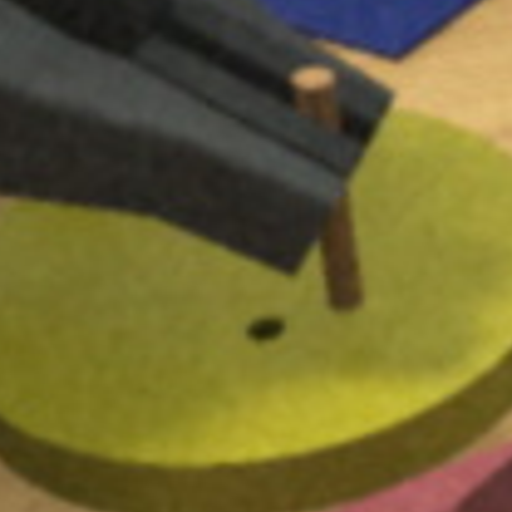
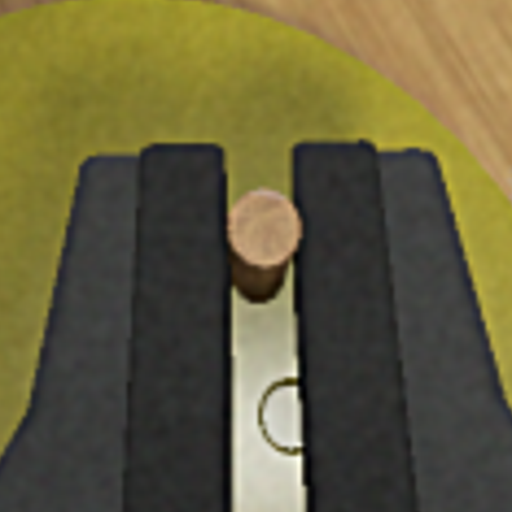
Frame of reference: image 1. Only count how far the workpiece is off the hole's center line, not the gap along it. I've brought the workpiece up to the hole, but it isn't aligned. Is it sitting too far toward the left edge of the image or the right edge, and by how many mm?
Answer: The right edge, 11 mm
